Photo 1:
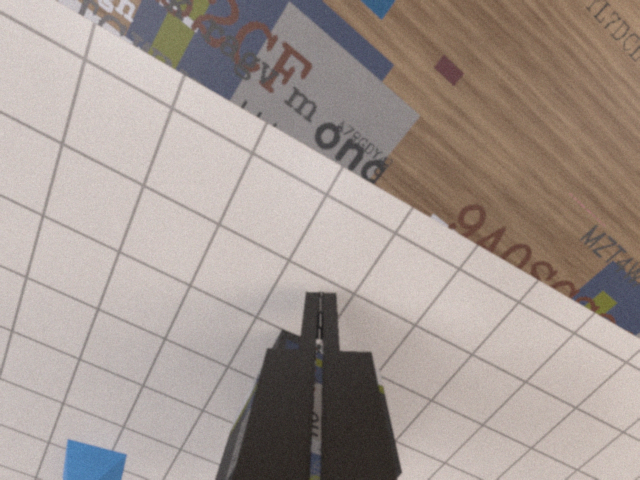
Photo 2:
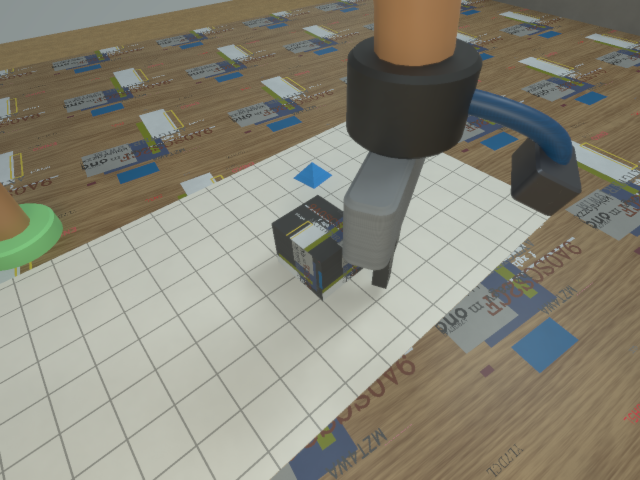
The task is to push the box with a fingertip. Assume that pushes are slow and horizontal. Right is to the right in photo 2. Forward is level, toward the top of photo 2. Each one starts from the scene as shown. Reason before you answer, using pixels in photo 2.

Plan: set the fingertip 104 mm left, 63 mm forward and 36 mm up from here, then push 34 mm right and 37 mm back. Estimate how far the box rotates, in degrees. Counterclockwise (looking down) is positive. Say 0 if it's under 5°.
Center of mass: (320, 246)
Path: (274, 213) to (307, 238)
Looking along the push, its line passes 12 mm right of the center of mass.
Pushing on the right turns it counterclockwise.
Answer: 27

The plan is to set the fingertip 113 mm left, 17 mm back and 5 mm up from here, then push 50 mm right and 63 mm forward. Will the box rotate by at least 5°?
Center of mass: (320, 246)
Path: (261, 295) to (315, 244)
Looking along the push, its line passes 13 mm left of the center of mass.
Pushing on the left turns it clockwise.
Answer: Yes.

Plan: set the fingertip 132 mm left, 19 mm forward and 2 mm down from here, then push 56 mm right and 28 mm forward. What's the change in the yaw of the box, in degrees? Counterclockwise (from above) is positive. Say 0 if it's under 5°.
Center of mass: (320, 246)
Path: (247, 269) to (303, 248)
Looking along the push, its line passes 23 mm left of the center of mass.
Pushing on the left turns it clockwise.
Answer: -32
